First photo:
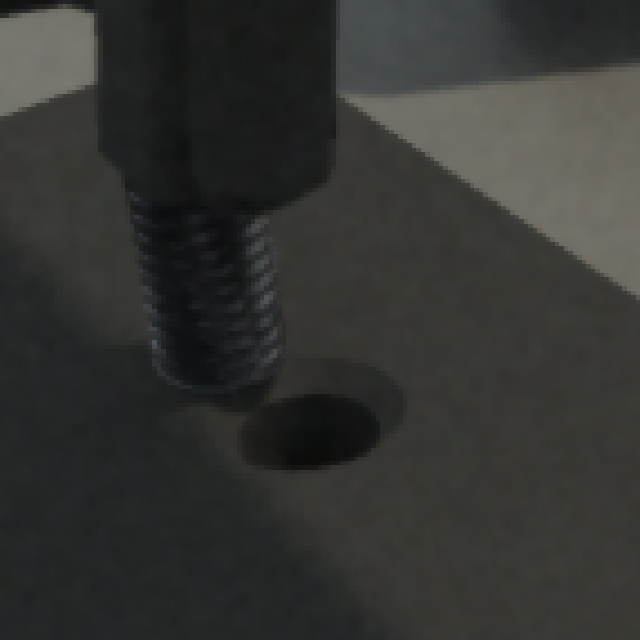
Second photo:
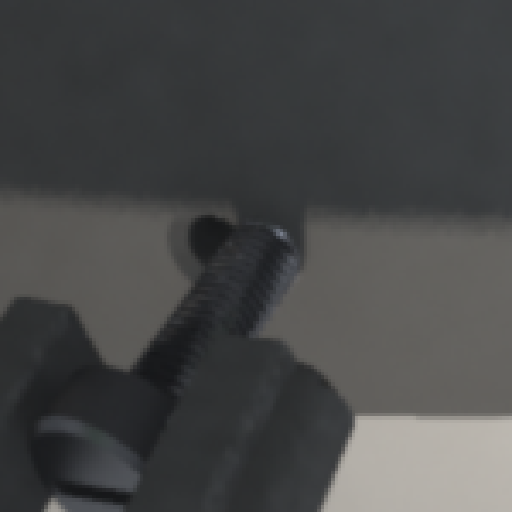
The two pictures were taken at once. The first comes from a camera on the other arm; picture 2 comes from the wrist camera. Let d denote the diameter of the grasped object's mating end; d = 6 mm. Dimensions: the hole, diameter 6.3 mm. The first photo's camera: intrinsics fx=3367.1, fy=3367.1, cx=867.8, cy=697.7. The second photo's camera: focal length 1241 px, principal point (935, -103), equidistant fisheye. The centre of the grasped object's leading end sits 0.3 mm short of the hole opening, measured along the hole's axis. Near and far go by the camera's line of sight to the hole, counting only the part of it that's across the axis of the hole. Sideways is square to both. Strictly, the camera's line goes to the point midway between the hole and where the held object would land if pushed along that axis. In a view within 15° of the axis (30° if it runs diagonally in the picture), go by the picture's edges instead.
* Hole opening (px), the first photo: (305, 412)
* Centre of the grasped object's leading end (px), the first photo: (221, 359)
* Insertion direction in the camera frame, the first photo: [0.01, 0.77, 0.64]
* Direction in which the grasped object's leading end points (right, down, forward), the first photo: [-0.01, 0.75, 0.66]
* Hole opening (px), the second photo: (215, 257)
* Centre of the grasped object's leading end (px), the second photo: (268, 251)
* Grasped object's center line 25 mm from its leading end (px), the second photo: (107, 484)
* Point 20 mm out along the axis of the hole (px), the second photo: (96, 434)
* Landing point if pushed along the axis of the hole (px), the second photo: (270, 249)
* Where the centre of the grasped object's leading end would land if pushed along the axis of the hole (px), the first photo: (222, 364)
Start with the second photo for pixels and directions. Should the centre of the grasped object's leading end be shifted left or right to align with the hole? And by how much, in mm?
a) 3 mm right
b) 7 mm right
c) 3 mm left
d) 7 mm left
c
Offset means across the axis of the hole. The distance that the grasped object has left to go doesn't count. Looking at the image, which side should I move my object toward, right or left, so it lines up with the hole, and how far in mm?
Left, 3 mm
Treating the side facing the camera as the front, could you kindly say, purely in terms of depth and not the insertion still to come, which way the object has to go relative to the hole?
Toward the back
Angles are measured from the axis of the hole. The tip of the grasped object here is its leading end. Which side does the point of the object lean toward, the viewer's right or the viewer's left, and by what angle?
The viewer's right, 2.0°
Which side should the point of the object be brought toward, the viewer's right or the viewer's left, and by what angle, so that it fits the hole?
The viewer's left, 2.0°
